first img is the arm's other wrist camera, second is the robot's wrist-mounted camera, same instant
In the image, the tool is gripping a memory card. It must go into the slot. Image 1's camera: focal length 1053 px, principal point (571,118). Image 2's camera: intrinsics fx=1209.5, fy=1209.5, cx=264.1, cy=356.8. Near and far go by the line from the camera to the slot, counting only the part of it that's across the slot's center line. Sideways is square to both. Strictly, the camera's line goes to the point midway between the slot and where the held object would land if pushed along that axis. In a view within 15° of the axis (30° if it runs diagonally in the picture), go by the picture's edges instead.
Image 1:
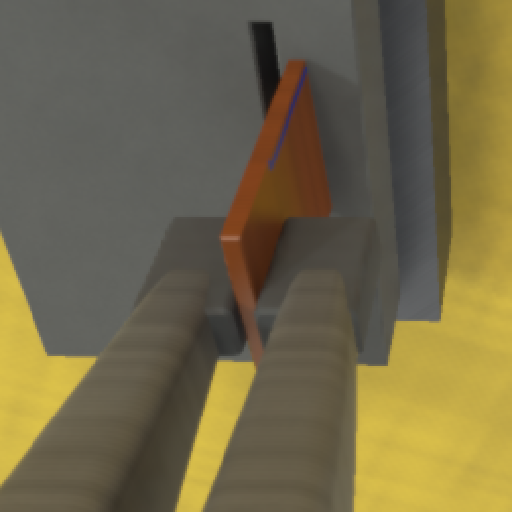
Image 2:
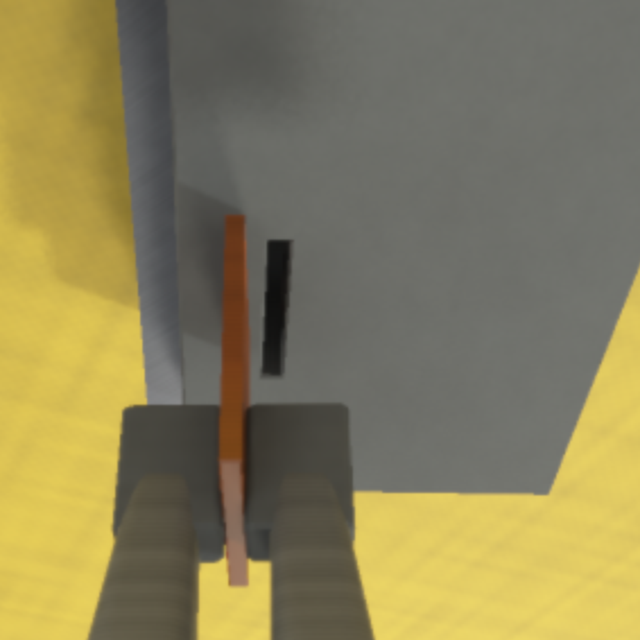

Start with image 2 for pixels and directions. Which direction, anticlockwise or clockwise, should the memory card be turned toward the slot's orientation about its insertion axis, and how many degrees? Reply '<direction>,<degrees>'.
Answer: clockwise,3

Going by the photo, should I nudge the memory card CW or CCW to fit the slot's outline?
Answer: Nudge it 3° CW.

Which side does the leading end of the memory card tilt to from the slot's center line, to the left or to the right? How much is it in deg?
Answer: 0°

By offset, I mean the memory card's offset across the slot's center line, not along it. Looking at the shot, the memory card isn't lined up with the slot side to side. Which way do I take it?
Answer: Right

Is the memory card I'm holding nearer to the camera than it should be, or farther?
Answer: It's nearer than it should be.

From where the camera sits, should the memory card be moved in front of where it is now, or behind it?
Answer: behind

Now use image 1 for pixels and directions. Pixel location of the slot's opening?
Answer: (273,105)

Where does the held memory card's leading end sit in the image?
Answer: (311,136)

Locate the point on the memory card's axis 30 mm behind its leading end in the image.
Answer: (256,308)

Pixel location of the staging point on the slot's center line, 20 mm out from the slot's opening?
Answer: (233,210)

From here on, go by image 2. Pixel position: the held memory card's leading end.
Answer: (238,288)

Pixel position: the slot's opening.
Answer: (274,313)

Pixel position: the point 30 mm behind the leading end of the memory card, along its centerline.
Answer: (235,512)

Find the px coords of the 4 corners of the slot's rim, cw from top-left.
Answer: (267,241), (290,242), (281,377), (261,376)

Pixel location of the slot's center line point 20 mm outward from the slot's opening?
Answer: (276,454)

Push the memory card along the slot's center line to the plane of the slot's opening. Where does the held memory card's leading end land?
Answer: (238,287)

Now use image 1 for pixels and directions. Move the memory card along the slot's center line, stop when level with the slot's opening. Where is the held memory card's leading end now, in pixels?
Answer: (311,135)

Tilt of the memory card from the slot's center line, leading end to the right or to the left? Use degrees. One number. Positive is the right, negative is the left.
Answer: 0
